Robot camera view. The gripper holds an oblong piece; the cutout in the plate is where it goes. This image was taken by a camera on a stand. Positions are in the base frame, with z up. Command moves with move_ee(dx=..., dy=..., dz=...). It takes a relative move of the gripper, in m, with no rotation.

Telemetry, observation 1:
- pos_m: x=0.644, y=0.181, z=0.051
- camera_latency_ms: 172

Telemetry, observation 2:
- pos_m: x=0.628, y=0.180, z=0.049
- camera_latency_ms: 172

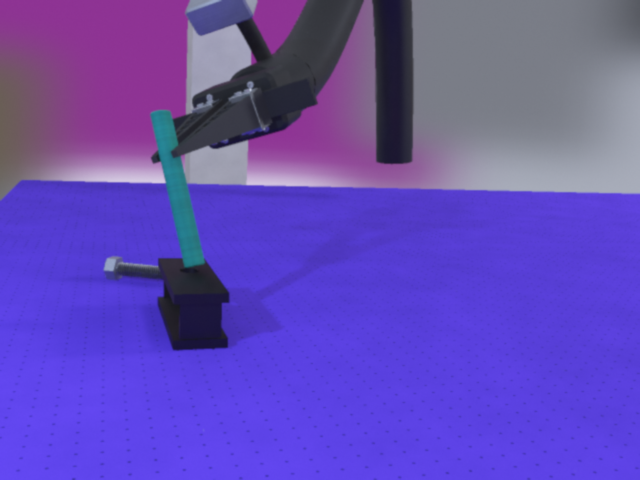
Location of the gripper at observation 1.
x=0.644, y=0.181, z=0.051
